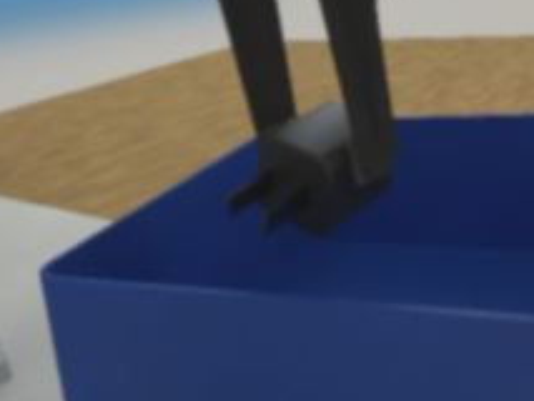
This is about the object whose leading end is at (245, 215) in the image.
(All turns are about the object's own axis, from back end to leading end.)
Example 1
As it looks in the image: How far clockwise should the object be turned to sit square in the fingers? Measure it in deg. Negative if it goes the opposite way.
-18
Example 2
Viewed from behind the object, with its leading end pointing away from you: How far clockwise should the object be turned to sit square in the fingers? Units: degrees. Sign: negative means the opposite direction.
18
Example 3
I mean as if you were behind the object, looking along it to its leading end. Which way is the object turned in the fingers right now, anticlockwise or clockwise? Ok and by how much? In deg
Anticlockwise, 18°
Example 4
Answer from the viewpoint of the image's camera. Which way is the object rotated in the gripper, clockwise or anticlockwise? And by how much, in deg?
Clockwise, 18°
